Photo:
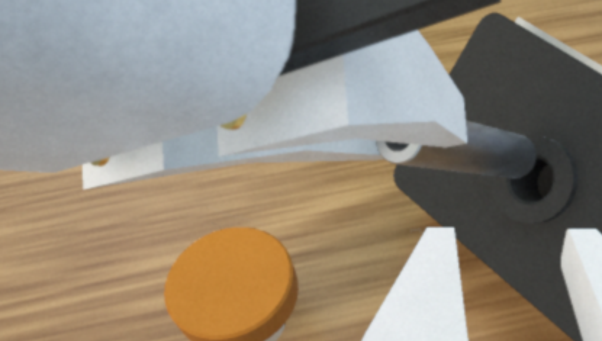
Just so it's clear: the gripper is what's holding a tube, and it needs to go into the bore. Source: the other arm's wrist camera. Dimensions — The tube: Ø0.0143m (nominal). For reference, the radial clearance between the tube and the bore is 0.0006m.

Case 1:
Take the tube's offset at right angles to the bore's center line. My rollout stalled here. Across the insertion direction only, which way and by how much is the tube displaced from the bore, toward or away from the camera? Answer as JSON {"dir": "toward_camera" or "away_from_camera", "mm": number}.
{"dir": "away_from_camera", "mm": 2}
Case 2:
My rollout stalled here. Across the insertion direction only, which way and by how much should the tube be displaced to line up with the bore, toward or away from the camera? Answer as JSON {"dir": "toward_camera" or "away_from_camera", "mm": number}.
{"dir": "toward_camera", "mm": 2}
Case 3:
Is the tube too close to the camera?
No.
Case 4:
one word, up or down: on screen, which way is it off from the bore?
up
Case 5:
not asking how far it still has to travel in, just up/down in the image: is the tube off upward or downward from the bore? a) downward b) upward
b
